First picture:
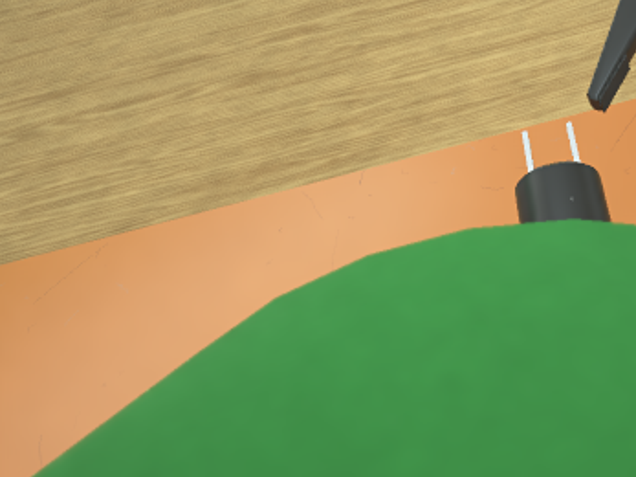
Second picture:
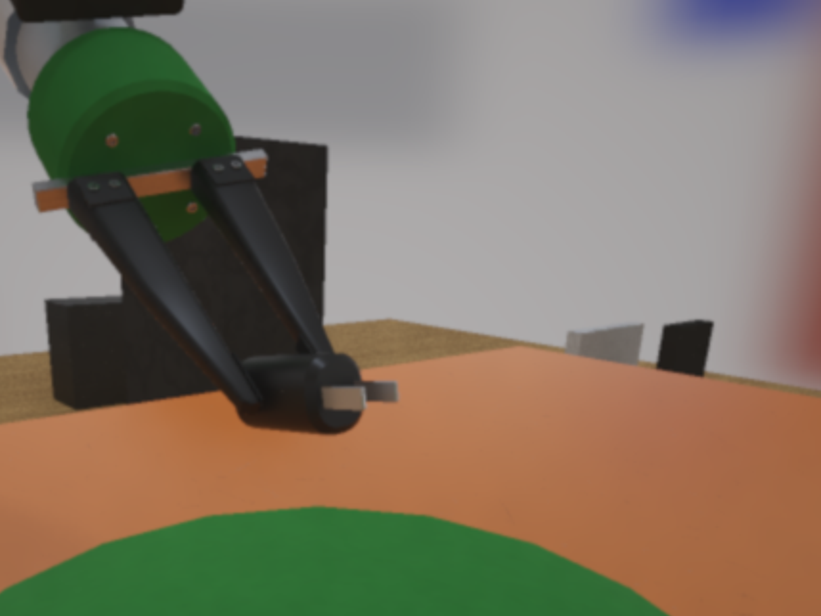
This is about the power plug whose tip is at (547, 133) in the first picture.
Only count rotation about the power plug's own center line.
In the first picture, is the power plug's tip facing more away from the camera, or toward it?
away
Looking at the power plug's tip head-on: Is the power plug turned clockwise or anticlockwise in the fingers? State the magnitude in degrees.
clockwise, 6 degrees
